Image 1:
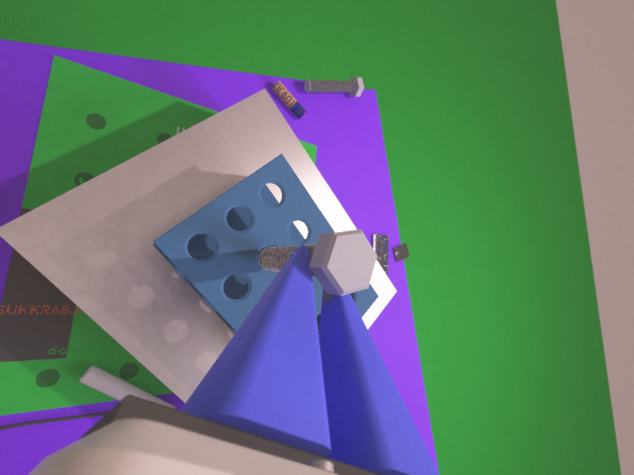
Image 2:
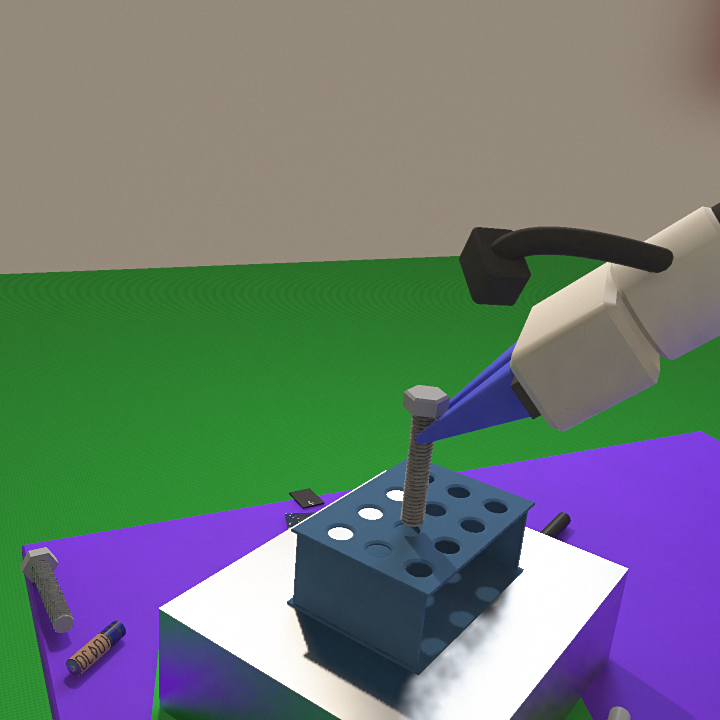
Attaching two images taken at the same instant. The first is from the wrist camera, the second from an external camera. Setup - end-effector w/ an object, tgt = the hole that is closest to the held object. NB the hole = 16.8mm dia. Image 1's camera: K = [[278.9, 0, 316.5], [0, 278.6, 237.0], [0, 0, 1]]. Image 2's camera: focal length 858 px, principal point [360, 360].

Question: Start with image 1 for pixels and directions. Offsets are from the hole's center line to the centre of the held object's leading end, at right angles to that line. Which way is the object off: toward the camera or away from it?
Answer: Toward the camera, 3.3 mm.

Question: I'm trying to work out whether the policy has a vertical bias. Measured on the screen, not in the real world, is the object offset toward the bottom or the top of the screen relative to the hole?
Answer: Bottom

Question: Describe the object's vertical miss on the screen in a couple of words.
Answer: Too far down

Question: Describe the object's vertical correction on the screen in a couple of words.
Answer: Move it up
